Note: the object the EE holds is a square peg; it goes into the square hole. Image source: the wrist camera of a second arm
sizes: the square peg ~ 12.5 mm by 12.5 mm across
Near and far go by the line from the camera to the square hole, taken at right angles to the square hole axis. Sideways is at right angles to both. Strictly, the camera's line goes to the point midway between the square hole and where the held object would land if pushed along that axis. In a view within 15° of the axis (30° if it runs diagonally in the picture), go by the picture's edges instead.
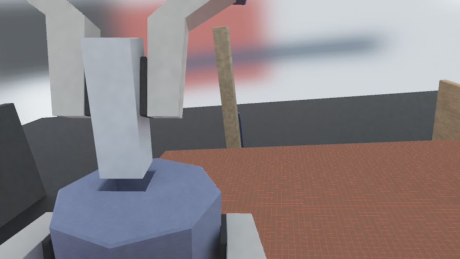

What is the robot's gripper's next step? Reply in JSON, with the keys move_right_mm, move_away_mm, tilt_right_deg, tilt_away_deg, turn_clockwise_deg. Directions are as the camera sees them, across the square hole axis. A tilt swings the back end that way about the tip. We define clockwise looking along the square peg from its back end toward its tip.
{"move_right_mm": -0.1, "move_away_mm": -0.1, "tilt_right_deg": 0, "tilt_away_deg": 0, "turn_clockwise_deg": 0}
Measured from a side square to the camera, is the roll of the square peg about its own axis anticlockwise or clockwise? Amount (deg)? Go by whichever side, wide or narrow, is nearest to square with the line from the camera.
20 degrees clockwise
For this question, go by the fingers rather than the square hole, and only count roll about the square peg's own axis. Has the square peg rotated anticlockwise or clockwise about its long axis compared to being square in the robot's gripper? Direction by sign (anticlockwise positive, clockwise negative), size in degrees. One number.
-2
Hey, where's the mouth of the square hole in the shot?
(128, 179)
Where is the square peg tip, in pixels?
(127, 169)
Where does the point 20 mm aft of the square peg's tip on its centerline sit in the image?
(121, 107)
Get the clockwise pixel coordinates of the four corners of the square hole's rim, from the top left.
(114, 169), (155, 169), (144, 190), (97, 190)
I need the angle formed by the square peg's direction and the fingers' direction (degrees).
19
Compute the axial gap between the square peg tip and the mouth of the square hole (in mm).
3.5
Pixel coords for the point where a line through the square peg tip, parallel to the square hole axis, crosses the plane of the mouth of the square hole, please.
(128, 179)
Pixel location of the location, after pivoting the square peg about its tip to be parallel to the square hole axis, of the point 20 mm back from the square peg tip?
(121, 107)
